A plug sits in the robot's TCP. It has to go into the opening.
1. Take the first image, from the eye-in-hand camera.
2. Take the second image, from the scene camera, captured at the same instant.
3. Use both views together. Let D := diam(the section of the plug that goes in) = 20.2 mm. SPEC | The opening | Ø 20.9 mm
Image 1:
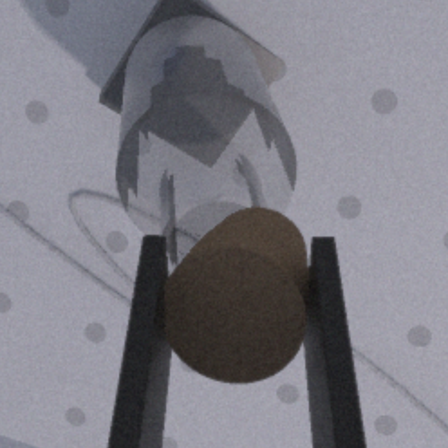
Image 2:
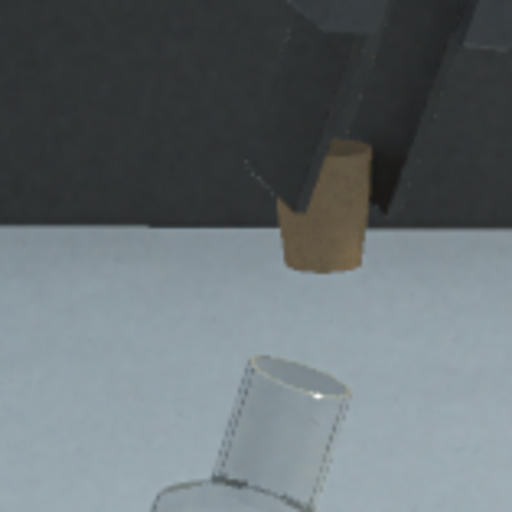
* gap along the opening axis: 22 mm
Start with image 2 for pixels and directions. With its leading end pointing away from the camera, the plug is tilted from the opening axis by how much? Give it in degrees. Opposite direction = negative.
3
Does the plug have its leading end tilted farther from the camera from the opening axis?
yes
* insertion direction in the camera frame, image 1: [-0.12, -0.44, 0.89]
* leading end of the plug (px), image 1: (258, 253)
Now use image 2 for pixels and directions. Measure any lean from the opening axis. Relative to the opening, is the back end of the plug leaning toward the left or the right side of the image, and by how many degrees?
Toward the left side, 17 degrees
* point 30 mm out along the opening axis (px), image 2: (342, 244)
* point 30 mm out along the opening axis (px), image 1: (232, 332)
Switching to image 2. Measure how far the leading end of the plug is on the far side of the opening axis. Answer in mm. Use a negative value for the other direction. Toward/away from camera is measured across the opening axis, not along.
12
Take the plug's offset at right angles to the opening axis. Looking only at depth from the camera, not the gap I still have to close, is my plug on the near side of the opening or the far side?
It's on the far side.
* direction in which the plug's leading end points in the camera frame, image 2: [0.01, 1.00, 0.07]
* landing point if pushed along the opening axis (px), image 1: (244, 198)
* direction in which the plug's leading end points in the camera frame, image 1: [0.15, -0.30, 0.94]
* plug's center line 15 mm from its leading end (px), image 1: (244, 287)
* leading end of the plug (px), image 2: (323, 264)
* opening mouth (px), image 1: (219, 246)
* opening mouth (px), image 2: (300, 376)
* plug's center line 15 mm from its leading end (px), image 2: (322, 196)
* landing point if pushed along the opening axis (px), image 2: (292, 360)
